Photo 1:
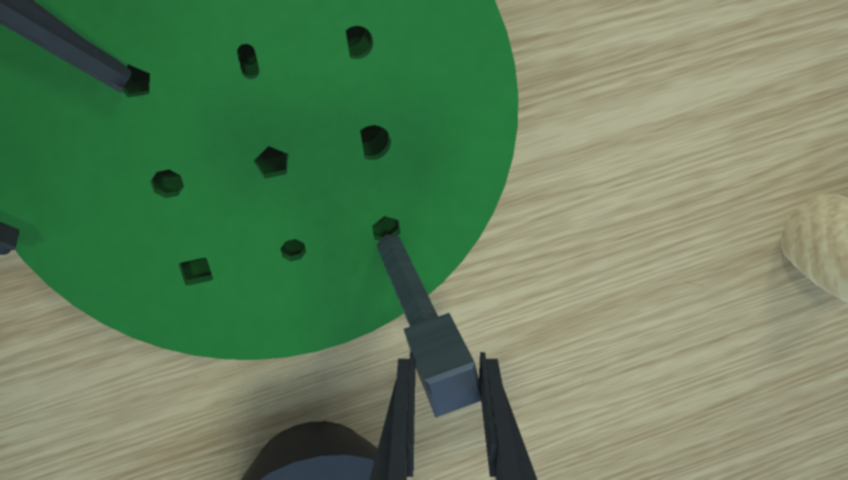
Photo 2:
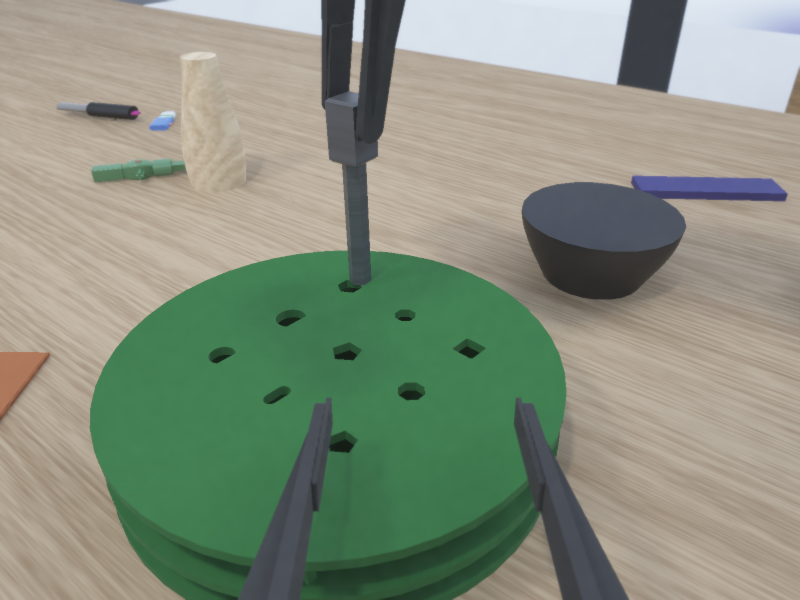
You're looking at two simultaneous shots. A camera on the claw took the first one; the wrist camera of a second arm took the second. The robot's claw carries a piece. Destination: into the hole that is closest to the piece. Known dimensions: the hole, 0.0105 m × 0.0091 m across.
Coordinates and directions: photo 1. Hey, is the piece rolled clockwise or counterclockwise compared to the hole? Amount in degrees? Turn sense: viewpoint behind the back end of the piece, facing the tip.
7° counterclockwise
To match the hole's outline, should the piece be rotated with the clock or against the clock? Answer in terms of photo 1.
with
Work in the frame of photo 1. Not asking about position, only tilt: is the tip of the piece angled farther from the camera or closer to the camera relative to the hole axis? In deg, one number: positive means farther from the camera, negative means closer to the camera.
0
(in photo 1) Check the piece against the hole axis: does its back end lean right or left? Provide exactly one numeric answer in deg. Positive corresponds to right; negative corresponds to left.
1
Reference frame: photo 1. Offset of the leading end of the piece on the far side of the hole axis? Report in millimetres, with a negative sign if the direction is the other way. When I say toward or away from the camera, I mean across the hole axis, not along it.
6.3
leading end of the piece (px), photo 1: (389, 246)
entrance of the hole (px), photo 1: (386, 229)
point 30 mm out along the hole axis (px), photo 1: (406, 275)
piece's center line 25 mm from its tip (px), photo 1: (406, 284)
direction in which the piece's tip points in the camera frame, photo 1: [-0.25, -0.46, 0.85]
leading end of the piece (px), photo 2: (360, 279)
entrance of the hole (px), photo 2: (349, 286)
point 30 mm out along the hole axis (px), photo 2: (346, 221)
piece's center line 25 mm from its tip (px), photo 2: (357, 226)
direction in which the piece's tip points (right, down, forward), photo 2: [0.01, 0.84, 0.54]
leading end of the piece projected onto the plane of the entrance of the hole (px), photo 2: (360, 280)
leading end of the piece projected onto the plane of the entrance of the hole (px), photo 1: (389, 245)
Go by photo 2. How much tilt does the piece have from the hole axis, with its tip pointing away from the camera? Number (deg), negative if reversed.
0
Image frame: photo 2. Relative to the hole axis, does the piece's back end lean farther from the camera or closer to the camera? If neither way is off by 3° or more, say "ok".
ok
